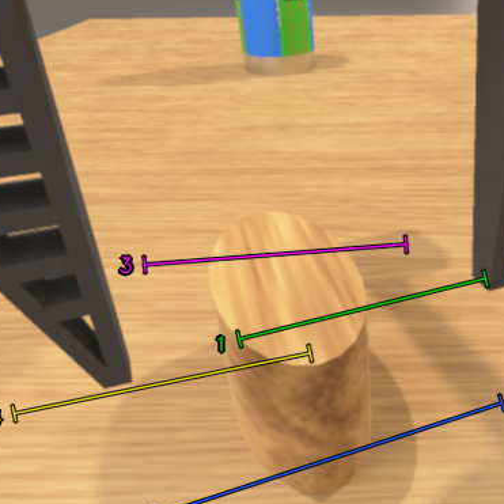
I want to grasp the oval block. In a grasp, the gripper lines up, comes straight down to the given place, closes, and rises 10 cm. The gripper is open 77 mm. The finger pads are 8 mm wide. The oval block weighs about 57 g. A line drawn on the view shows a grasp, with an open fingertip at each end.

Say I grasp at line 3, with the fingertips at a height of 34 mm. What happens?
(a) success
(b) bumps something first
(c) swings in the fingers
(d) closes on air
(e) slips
a
